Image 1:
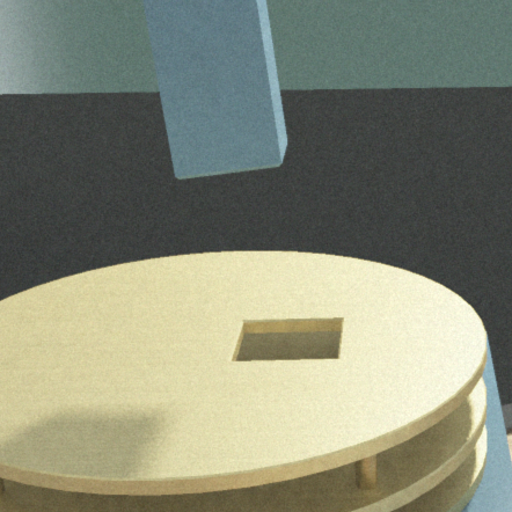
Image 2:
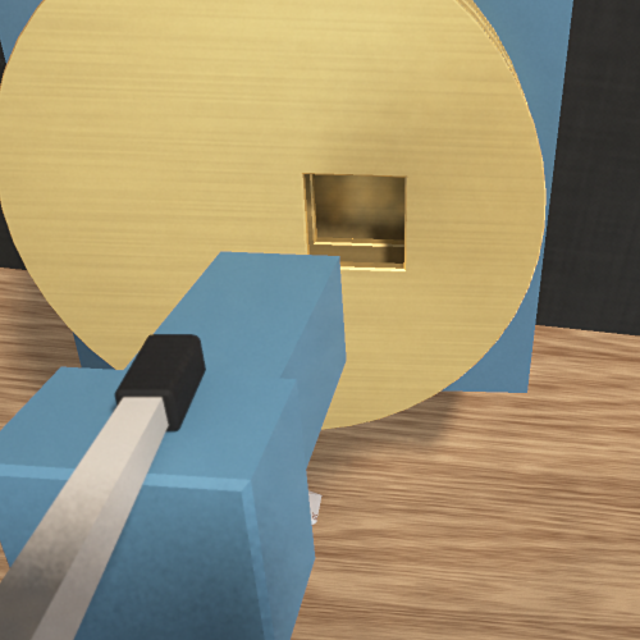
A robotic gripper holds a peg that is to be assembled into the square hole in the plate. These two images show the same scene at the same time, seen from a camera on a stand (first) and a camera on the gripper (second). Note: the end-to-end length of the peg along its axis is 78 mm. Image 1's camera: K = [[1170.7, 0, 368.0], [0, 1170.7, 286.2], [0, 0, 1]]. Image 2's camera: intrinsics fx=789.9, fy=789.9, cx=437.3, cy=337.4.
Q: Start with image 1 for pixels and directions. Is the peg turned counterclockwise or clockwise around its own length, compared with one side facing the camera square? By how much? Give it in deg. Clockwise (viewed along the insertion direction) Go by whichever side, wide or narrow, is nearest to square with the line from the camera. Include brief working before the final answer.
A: Across its tip, its midline runs from (186, 168) to (281, 156)
Square to the camera, that would run from (186, 170) to (281, 155)
So it's rolled about 7° clockwise
Answer: Clockwise, 7 degrees
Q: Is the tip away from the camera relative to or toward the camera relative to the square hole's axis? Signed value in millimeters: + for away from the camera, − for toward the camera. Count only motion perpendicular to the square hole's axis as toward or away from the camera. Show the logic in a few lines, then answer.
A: Image 1: tip at (234, 162), square hole at (288, 338)
Image 2: tip at (286, 305), square hole at (354, 223)
Let g be the gap along the axis, d the offset away from image 1's camera, and s the offset to the right in image 1
s ≈ -10.4 mm
In image 1 it looks 43.7 mm out along the axis: 0.92 g + 0.38 d + 0.01 s = 43.7
In image 2 it looks 20.4 mm out along the axis: 0.41 g - 0.86 d - 0.31 s = 20.4
Solving: g = 46.7 mm, d = 2.3 mm
Answer: +2.3
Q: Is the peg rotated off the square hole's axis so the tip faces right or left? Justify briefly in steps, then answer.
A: Tip at (234, 162)
30 mm back along its center line: (213, 38)
If it were straight, that would be at (224, 38)
The difference has a component of 11.4 px left
At about 4.27 px/mm, that's 11.4 / 4.27 = 2.7 mm
Its rear end leans asin(2.7 / 30) = 5° that way, so its tip points right
Answer: Right
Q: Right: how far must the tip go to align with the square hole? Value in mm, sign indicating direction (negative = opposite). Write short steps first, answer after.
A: Tip at (234, 162), square hole at (288, 338)
Gap along the axis ≈ 46.4 mm
Pushed straight in, it lands at (247, 338)
Its miss has a component of 40.7 px left
Scale that way ≈ 3.91 px/mm
Offset = 40.7 / 3.91 = 10.4 mm
Answer: +10.4
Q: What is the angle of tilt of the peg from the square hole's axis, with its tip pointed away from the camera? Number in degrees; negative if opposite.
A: -3
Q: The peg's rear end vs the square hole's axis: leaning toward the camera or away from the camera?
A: Away
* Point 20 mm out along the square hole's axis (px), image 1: (283, 264)
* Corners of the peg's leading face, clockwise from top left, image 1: (193, 158), (284, 147), (278, 166), (180, 179)
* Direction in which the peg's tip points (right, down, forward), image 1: [0.13, 0.94, 0.31]
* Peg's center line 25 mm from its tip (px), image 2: (252, 366)
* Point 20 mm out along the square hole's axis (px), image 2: (347, 257)
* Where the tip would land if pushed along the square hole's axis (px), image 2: (314, 219)
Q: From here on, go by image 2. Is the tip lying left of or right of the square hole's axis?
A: Left
